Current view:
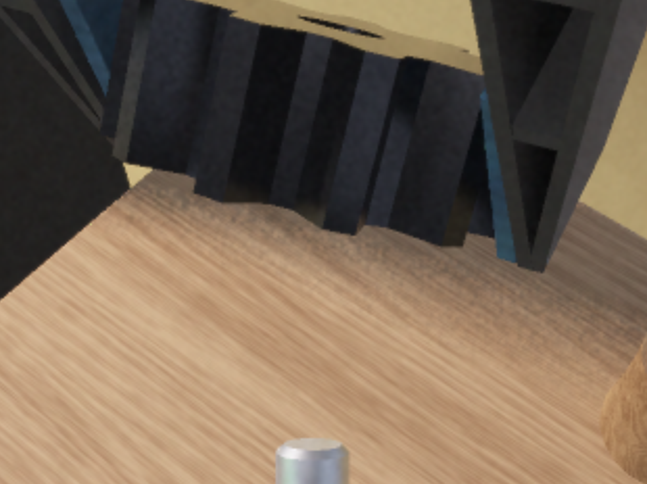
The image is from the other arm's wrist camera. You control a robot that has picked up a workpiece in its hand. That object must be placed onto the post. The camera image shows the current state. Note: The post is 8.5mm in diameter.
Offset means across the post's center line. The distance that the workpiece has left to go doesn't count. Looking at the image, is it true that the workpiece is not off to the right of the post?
Yes
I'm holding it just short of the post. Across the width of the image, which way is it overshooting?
To the left.
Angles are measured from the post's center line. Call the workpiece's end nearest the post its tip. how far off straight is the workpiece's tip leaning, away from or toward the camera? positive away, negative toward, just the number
+10°
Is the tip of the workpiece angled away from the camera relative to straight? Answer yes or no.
yes
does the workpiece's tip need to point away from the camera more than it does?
no
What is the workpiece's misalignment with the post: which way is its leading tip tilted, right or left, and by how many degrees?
Left, 13 degrees
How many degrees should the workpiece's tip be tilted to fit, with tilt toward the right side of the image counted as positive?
13°
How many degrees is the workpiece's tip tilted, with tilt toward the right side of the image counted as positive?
-13°
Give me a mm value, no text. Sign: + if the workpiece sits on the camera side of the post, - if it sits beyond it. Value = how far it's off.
1.8
